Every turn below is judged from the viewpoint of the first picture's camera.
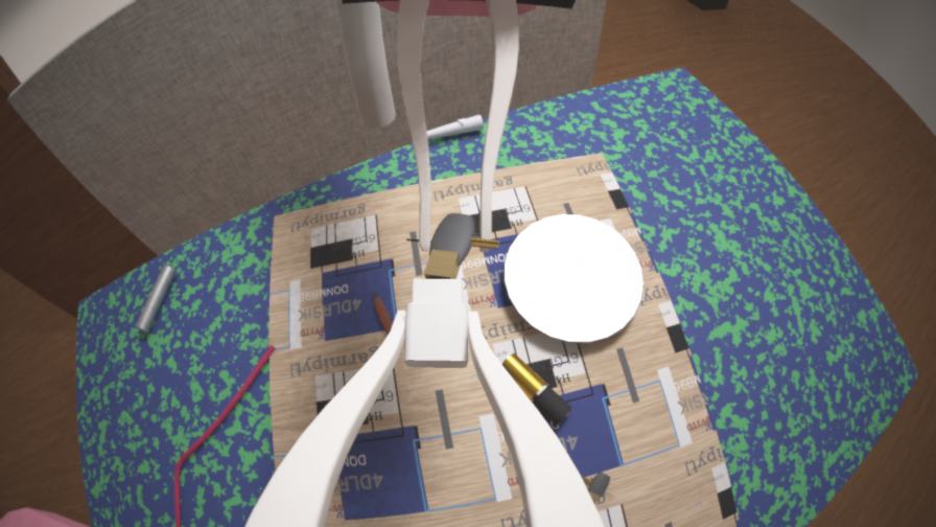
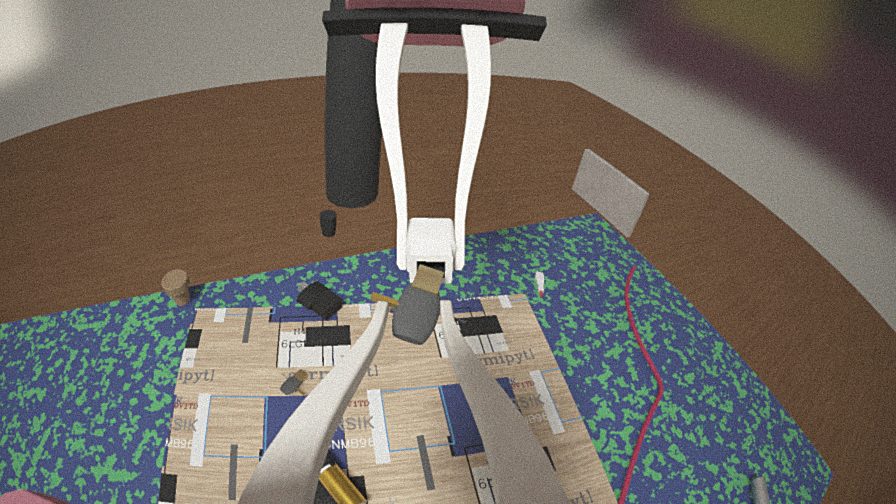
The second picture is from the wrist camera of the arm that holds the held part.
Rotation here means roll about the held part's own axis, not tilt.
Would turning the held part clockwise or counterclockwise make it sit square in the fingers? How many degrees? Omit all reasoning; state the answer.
10° clockwise
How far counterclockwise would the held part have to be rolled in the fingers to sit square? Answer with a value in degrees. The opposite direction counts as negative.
-10
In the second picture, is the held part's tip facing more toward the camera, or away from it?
away
